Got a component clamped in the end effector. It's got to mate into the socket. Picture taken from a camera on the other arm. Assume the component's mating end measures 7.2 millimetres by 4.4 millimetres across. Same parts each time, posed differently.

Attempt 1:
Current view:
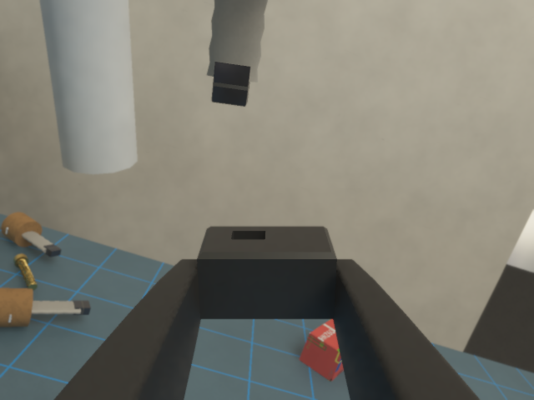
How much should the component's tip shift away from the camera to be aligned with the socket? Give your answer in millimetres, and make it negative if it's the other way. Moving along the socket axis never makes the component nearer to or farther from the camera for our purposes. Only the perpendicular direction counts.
0.1
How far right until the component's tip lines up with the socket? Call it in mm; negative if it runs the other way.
3.6

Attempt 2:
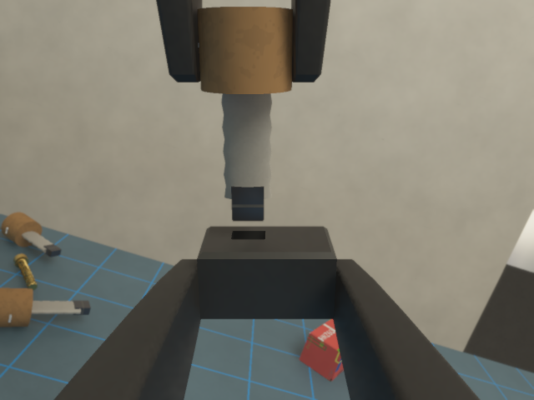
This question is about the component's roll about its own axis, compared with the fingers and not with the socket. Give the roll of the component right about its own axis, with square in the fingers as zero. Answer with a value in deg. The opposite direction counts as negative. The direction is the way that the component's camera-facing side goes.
0
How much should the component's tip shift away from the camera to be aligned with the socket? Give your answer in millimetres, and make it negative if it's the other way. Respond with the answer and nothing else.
0.0
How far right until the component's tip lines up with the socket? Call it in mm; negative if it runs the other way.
0.0

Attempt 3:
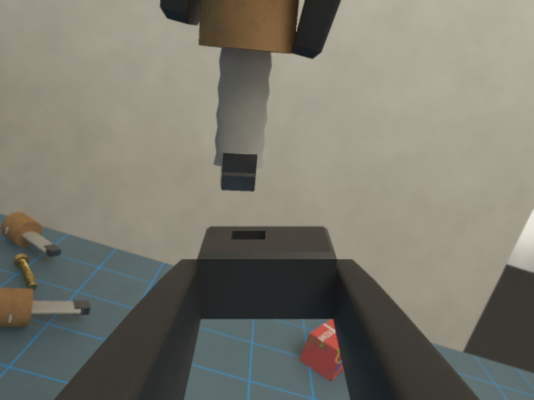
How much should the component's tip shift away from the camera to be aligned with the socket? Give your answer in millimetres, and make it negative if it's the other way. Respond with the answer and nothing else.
2.9
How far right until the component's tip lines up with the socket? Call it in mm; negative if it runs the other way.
2.4

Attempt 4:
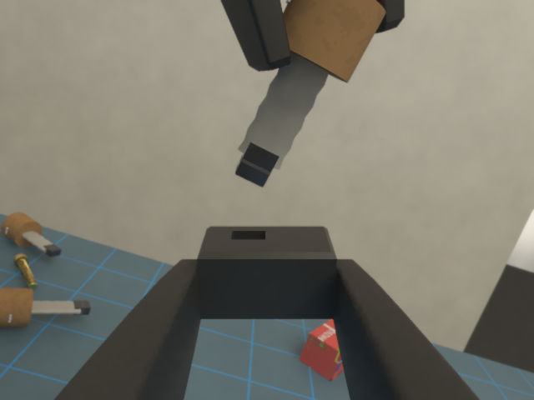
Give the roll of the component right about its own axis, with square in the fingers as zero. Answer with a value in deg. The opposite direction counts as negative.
-27
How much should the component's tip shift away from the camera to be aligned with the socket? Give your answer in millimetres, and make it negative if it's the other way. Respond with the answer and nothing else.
-2.9
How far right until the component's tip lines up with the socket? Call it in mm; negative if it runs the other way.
-0.2

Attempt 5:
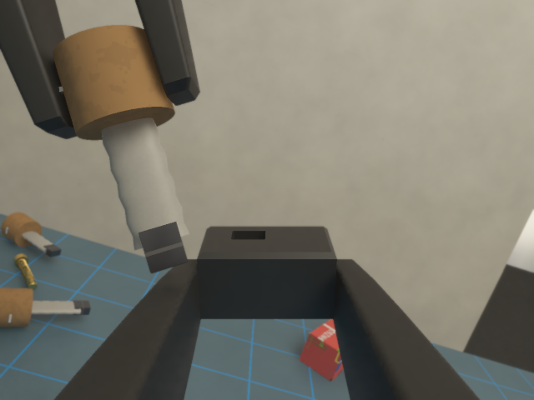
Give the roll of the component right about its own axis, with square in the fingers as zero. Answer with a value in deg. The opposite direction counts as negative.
13
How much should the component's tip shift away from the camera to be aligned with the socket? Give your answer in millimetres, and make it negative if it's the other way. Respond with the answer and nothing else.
17.2
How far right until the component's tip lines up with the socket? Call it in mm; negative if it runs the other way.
16.7

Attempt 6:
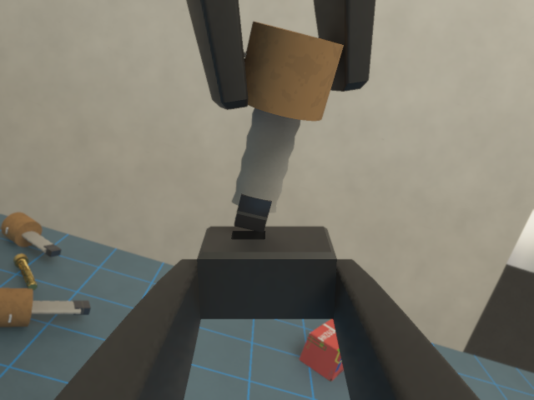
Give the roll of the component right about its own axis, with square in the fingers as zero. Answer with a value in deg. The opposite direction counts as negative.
-19
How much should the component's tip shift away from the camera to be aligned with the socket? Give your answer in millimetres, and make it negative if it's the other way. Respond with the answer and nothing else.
-2.4
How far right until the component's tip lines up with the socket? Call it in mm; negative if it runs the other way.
-0.1

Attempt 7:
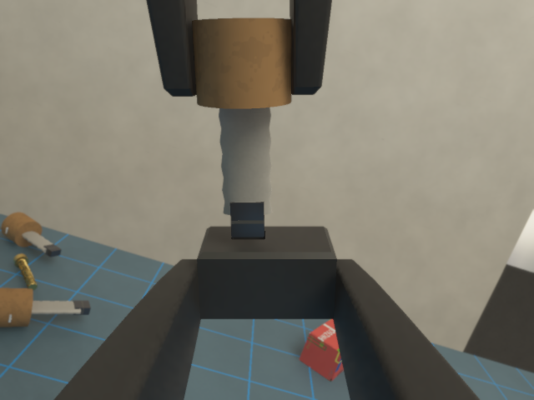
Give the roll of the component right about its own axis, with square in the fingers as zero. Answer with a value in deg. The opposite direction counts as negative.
0
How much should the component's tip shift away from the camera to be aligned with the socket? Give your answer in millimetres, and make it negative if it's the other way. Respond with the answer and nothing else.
4.3
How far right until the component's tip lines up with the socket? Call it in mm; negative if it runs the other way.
0.1
